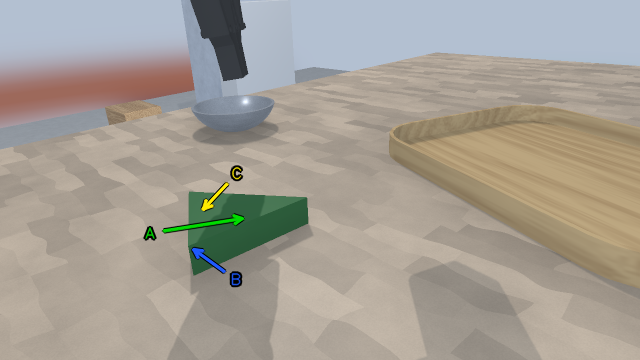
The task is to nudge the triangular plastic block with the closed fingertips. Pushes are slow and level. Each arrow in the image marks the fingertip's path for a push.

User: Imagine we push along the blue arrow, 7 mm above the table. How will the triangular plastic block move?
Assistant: It slides, and turns clockwise by about 30° (seen from above).
